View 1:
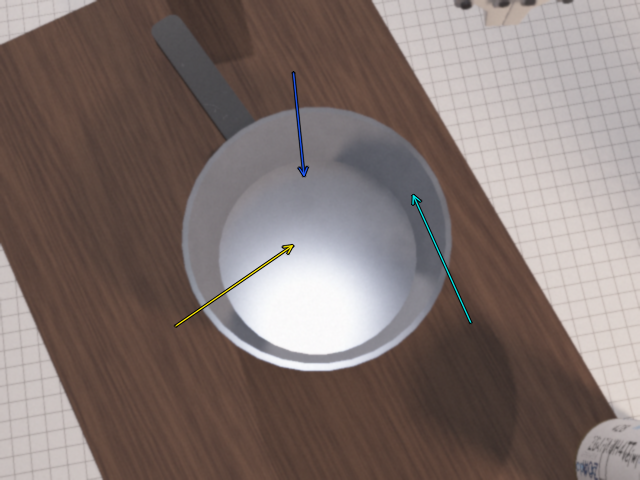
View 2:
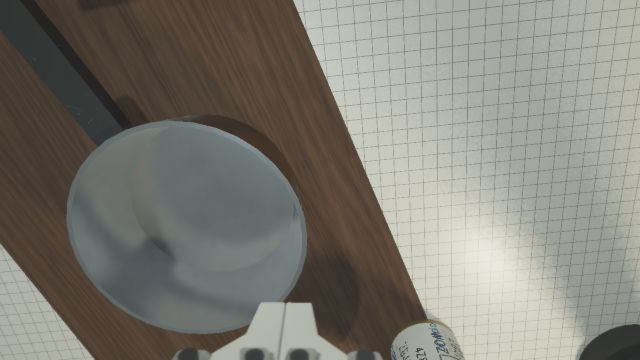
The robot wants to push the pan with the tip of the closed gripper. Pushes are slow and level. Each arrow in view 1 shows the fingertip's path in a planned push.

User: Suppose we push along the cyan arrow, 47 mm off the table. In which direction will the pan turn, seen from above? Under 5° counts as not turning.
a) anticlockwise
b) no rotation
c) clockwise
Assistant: a
